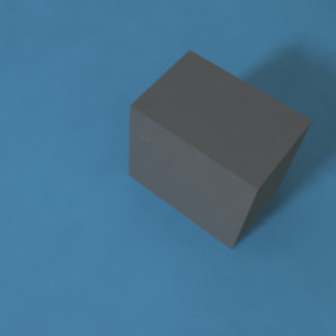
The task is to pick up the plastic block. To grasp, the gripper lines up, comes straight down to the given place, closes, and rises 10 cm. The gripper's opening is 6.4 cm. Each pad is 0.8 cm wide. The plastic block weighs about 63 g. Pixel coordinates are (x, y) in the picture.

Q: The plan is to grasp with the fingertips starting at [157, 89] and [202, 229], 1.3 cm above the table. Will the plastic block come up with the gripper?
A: No
